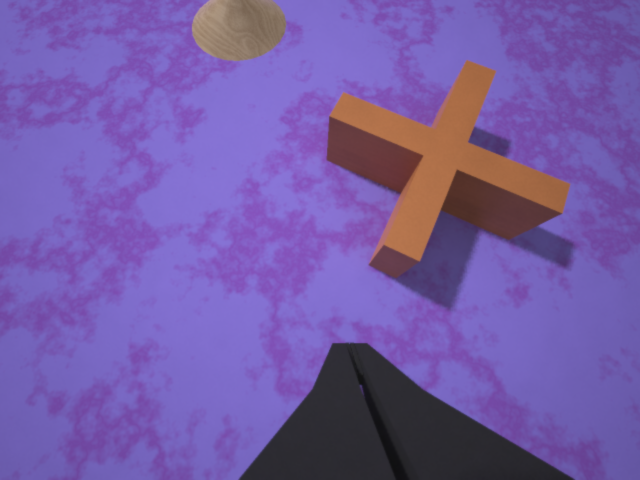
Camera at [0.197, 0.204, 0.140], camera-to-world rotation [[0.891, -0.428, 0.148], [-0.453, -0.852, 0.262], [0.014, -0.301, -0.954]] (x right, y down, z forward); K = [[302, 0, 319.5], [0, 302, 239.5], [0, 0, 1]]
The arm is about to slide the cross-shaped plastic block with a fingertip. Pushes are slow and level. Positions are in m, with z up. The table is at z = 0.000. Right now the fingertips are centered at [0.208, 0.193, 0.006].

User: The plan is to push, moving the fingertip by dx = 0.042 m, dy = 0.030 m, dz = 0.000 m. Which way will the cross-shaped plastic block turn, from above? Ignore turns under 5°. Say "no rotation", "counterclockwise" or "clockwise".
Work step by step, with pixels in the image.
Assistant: The push goes from [349, 346] to [397, 242].
In the image, it goes mostly up.
The center of mass is at [430, 170]. Projected to the push's height, it's at [422, 181].
The push's line passes through the center of mass.
Pushing up, through the center of mass, slides it with almost no turn.
Answer: no rotation

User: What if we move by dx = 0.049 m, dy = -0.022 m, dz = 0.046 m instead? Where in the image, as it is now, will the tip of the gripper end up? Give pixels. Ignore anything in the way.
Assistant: [557, 341]

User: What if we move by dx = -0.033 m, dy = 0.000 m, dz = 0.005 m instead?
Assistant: [276, 387]
